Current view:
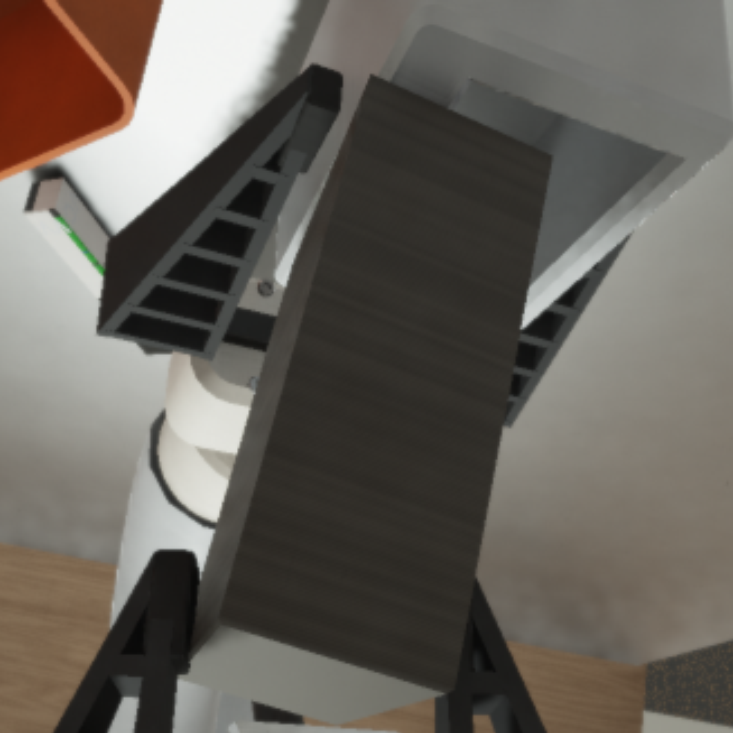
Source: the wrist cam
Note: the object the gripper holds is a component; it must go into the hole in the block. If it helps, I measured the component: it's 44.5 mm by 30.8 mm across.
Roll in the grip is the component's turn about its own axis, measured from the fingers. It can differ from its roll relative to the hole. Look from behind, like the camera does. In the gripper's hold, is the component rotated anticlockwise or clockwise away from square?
It's rotated clockwise by 16 degrees.

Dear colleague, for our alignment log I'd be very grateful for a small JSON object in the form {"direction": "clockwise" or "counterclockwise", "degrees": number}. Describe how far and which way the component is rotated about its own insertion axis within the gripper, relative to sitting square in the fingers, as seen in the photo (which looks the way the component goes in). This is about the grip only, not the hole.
{"direction": "clockwise", "degrees": 16}

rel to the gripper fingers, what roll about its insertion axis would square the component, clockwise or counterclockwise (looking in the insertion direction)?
counterclockwise

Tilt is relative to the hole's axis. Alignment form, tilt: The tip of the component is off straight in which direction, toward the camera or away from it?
The tip is off straight by 5° away from the camera.

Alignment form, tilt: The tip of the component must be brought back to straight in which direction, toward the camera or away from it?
The tip must be brought back 5° toward the camera.

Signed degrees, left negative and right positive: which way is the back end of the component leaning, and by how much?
-10°

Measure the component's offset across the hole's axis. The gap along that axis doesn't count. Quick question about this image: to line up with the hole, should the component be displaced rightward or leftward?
It should be displaced rightward.

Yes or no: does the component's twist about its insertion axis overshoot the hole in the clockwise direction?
No

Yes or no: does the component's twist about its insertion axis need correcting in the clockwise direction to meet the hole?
Yes

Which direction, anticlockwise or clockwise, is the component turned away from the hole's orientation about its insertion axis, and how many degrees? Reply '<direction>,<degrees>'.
anticlockwise,4

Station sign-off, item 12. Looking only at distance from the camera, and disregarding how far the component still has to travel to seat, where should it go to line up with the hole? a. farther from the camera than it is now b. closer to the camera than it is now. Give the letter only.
a
